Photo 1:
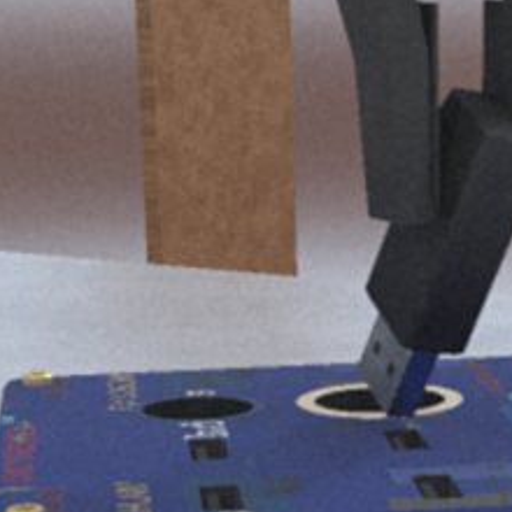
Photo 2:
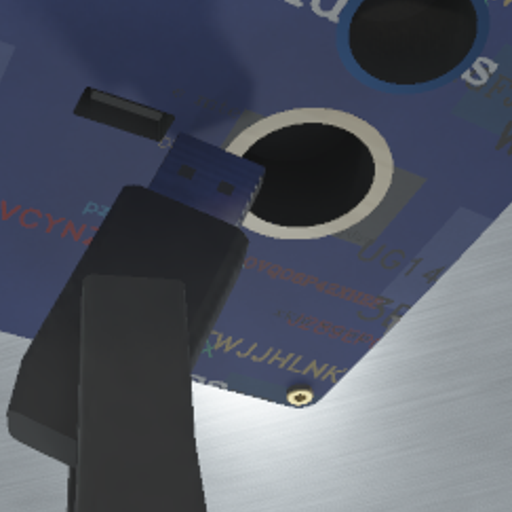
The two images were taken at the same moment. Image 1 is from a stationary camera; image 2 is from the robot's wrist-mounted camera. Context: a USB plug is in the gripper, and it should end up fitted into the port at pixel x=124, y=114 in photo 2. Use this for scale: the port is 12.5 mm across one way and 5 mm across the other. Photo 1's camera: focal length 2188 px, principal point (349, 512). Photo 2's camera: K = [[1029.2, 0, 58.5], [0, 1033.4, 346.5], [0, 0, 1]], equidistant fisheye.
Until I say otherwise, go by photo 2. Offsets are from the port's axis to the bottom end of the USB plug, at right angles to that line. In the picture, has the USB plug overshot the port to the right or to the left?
It has overshot to the right.
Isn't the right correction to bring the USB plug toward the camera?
Yes
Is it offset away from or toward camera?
Away
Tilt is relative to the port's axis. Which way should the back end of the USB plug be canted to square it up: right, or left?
It should be canted right.
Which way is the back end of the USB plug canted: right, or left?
It's canted left.
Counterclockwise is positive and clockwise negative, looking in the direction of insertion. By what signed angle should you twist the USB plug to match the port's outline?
-18°
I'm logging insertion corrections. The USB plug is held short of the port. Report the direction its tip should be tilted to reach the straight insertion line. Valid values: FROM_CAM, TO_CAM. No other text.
FROM_CAM
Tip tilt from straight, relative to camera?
7° toward the camera.
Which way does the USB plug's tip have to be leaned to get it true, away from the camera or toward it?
Away
